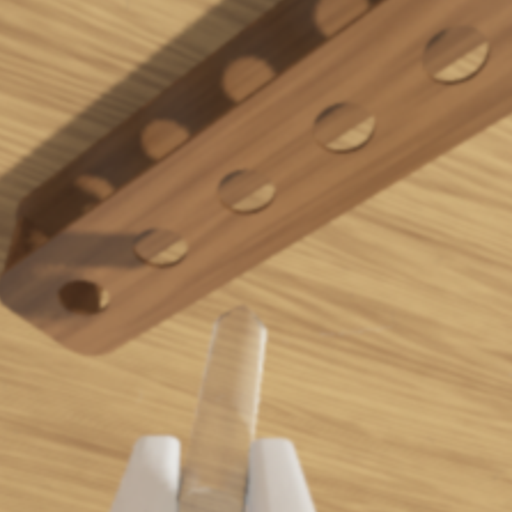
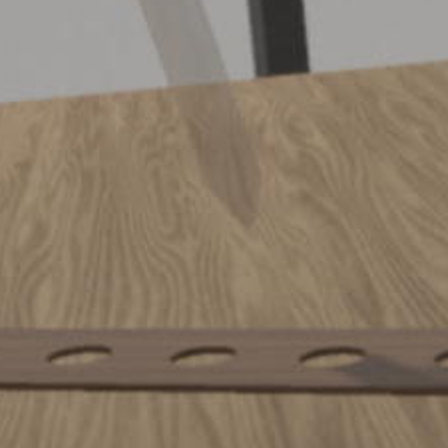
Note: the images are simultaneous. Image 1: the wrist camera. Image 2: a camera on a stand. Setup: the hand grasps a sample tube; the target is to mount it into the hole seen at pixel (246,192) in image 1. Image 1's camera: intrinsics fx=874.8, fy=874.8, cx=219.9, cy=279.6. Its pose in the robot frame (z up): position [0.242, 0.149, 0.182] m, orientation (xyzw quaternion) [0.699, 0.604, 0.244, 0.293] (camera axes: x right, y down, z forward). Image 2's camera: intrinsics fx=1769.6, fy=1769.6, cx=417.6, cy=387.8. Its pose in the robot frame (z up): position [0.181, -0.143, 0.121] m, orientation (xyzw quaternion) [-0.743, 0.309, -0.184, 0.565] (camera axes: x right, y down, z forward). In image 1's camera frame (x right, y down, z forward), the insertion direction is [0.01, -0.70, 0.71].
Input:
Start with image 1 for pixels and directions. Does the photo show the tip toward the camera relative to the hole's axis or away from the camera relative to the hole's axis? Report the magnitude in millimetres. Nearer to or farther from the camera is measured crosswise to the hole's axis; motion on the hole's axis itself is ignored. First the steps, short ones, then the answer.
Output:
Image 1: tip at (242, 309), hole at (246, 192)
Image 2: tip at (249, 222), hole at (203, 355)
Let g be the gap along the axis, d the offset away from image 1's camera, and s the offset to the right in image 1
s ≈ -0.9 mm
In image 1 it looks 25.0 mm out along the axis: 0.63 g + 0.78 d = 25.0
In image 2 it looks 24.4 mm out along the axis: 0.96 g + 0.12 d + 0.24 s = 24.4
Solving: g = 24.1 mm, d = 12.6 mm
=> 12.6 mm away

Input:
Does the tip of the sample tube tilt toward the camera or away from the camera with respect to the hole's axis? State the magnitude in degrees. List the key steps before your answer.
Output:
If it were straight, the sample tube would be seen about 47° from end-on
It's seen about 30° from end-on
Its rear end leans 47 - 30 = 17° toward the camera, so its tip points away from the camera
=> 17° away

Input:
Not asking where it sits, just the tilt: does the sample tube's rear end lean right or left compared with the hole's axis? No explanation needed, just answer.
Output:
Left

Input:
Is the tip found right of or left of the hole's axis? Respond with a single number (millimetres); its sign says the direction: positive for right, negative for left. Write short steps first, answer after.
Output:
Tip at (242, 309), hole at (246, 192)
Gap along the axis ≈ 24.0 mm
Pushed straight in, it lands at (242, 234)
Its miss has a component of 3.9 px left
Scale that way ≈ 4.38 px/mm
Offset = 3.9 / 4.38 = 0.9 mm
=> -0.9
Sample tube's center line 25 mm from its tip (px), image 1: (232, 375)
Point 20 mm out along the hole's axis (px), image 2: (191, 254)
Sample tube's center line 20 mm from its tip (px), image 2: (216, 129)
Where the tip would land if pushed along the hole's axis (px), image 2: (262, 342)

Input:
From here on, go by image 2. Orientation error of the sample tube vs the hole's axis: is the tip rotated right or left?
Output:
Right

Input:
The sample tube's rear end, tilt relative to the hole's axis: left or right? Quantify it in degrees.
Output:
13° left

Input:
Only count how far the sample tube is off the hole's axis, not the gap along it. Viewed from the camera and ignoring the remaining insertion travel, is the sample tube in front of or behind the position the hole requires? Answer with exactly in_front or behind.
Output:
behind
